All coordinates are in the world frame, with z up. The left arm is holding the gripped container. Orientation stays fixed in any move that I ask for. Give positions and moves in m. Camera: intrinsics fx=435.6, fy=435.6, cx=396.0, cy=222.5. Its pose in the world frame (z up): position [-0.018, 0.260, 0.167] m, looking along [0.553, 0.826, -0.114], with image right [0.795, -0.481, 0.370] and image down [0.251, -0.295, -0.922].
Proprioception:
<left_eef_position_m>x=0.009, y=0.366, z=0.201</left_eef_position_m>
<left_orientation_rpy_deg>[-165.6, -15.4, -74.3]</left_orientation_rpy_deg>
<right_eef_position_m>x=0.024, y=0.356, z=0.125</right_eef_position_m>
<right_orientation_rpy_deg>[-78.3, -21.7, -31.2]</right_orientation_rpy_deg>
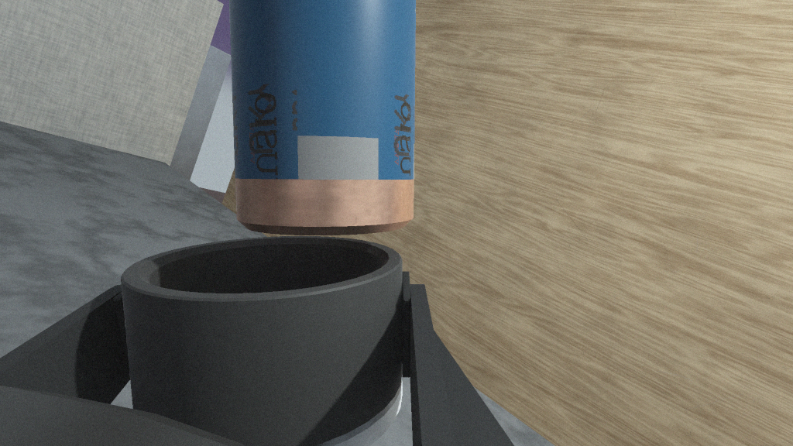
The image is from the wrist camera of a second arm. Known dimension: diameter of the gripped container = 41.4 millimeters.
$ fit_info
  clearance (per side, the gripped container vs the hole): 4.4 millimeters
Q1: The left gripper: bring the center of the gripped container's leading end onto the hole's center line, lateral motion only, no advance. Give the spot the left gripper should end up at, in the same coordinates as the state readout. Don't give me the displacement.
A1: x=-0.004, y=0.366, z=0.197
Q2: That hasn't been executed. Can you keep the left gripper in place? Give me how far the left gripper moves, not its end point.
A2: x=0.000, y=0.000, z=0.000
